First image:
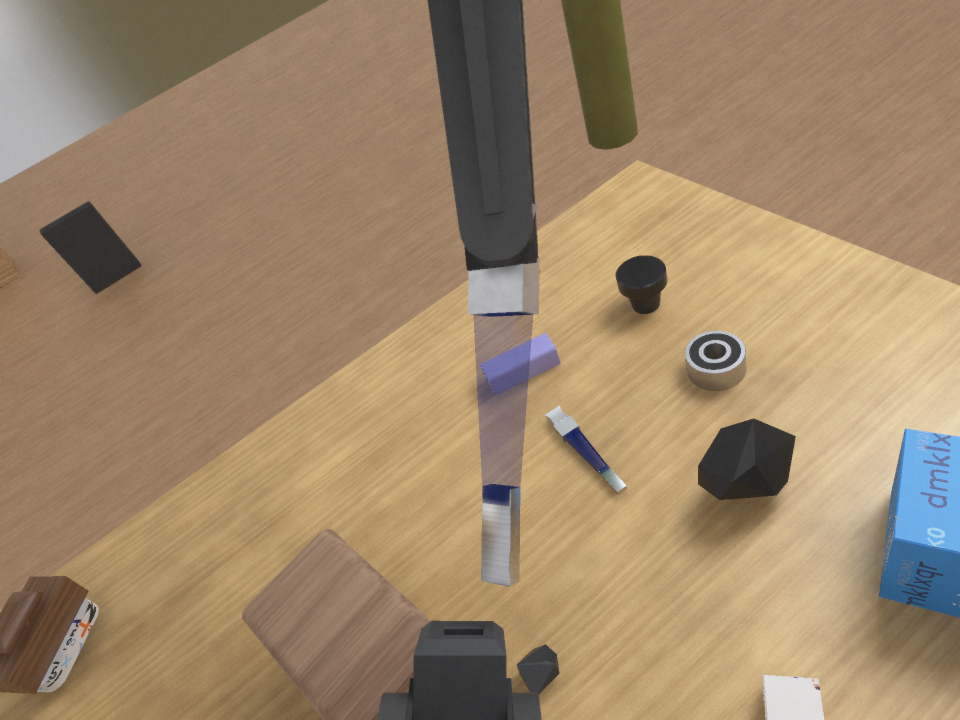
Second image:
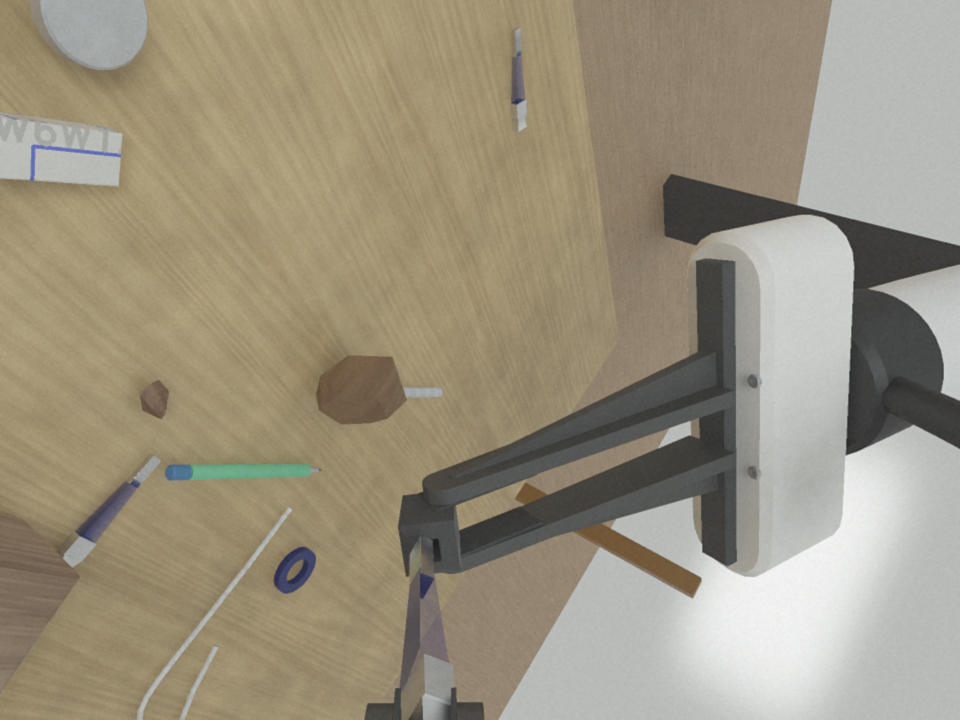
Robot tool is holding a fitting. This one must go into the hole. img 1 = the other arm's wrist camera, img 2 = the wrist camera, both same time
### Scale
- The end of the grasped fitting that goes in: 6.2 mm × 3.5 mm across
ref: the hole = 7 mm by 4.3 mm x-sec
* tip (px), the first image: (500, 581)
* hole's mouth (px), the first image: (463, 630)
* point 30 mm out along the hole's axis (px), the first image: (464, 460)
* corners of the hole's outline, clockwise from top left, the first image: (444, 627), (483, 627), (483, 634), (443, 634)
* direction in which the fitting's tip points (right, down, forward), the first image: [-0.01, 1.00, -0.03]
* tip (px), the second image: (421, 547)
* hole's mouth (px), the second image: (431, 551)
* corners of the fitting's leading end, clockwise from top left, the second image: (420, 534), (432, 539), (421, 559), (409, 554)
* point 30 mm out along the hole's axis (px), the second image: (427, 624)
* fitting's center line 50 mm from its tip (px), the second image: (424, 688)
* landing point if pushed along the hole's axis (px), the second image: (422, 530)
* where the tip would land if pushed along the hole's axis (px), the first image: (500, 627)

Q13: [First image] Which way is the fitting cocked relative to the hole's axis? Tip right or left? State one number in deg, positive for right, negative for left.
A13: -1

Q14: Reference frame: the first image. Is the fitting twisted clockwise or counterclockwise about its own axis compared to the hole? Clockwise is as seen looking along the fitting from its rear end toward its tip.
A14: clockwise

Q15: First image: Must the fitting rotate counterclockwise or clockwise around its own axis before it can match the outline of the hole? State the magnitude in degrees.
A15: counterclockwise, 34°

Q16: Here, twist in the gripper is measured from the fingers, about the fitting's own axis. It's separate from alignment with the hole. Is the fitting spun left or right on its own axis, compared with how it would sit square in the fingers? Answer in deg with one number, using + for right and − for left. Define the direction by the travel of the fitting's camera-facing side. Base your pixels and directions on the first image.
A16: -26

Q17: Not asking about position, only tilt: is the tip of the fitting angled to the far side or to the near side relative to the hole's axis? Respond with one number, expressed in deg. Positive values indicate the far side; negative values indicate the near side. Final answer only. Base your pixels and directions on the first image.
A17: 3

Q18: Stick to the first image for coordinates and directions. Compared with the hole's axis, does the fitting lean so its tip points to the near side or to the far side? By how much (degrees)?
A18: far side, 3°

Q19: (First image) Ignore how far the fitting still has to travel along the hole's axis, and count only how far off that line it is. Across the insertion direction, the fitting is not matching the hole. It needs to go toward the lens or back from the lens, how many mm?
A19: Toward the lens, 1.7 mm.

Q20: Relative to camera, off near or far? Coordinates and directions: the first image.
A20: Far

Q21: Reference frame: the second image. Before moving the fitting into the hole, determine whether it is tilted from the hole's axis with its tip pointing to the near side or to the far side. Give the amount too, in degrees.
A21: far side, 1°
